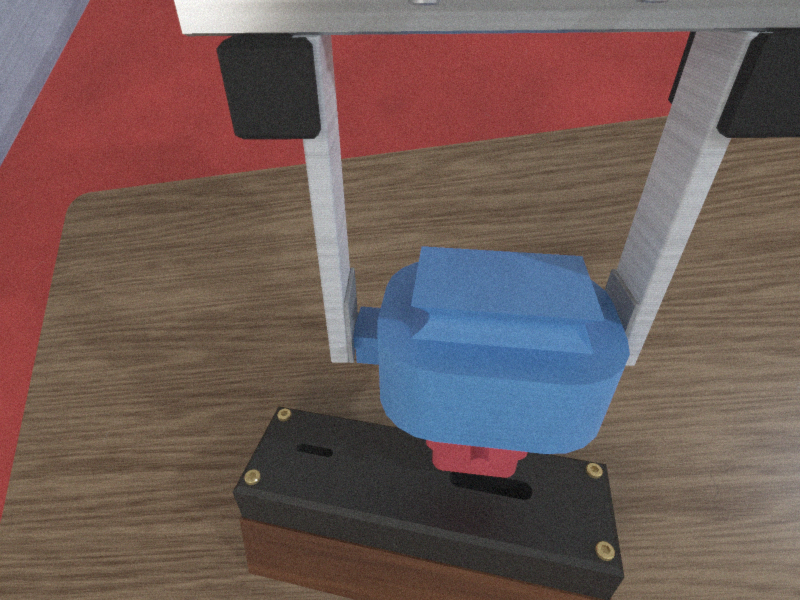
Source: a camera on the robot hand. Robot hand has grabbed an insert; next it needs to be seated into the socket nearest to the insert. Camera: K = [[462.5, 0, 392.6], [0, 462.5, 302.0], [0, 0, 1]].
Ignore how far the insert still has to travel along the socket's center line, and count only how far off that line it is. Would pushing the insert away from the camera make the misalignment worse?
No
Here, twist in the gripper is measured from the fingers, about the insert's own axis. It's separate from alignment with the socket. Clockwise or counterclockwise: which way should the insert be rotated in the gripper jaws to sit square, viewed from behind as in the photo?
Counterclockwise
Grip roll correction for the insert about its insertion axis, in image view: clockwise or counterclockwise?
counterclockwise
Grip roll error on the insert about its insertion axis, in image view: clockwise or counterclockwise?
clockwise
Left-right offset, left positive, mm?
6.8 mm
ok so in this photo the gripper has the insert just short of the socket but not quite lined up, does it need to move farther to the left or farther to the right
farther to the right
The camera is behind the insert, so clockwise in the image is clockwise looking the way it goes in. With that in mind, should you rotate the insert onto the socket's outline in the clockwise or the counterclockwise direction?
Rotate it in the clockwise direction.
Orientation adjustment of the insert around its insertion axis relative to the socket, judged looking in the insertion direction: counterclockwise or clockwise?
clockwise
